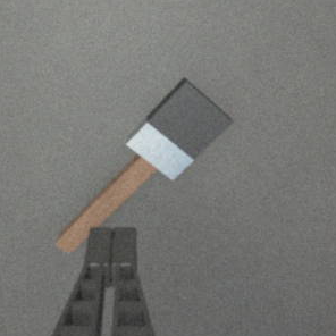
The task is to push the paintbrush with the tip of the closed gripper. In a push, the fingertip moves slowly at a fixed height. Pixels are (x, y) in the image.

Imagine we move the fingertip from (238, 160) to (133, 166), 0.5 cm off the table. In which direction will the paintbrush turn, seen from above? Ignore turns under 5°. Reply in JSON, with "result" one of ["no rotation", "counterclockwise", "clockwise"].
{"result": "no rotation"}
